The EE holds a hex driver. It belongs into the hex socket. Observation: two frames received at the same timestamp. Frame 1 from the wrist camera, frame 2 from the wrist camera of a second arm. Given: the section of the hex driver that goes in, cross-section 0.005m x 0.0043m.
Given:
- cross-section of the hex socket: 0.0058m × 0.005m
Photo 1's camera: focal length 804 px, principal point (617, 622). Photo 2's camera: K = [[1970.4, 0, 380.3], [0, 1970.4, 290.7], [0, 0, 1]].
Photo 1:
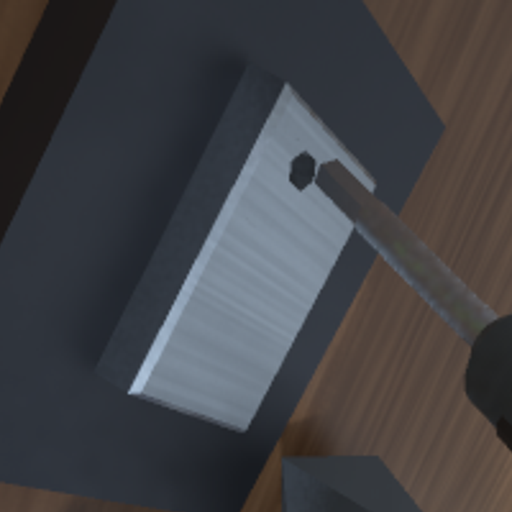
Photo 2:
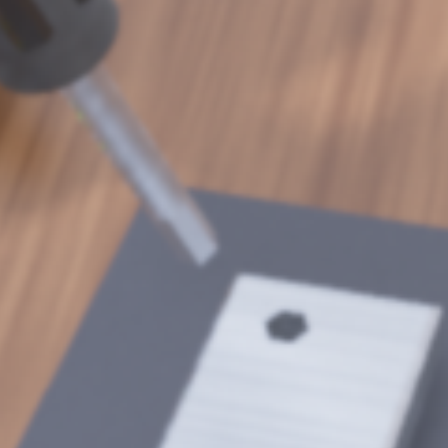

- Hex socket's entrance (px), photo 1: (302, 171)
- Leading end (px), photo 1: (329, 176)
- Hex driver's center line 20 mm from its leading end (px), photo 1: (417, 264)
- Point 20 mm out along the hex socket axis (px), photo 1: (412, 233)
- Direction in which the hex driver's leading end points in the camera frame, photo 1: [-0.65, -0.71, 0.28]
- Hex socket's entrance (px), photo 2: (286, 326)
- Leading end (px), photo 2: (198, 248)
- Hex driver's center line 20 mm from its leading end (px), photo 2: (130, 149)
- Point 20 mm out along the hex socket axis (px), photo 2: (269, 204)
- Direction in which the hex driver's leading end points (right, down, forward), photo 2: [0.28, 0.50, 0.82]
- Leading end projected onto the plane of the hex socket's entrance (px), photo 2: (211, 316)
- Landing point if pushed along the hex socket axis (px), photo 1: (262, 138)
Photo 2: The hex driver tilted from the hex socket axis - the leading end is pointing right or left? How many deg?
Right, 15 degrees
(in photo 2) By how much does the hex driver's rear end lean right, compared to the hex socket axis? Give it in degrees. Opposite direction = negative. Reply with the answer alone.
-15
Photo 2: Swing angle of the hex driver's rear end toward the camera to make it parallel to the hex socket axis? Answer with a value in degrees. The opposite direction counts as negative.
-9
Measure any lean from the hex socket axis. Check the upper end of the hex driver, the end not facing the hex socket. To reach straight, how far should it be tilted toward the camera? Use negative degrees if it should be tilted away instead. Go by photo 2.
-9°
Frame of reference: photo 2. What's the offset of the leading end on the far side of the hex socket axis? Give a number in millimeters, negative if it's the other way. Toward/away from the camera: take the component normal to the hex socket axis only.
3.4
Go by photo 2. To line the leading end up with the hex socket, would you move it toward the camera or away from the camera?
Toward
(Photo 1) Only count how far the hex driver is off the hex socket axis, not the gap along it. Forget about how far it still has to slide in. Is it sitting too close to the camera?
Yes
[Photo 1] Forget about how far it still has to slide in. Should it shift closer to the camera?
No
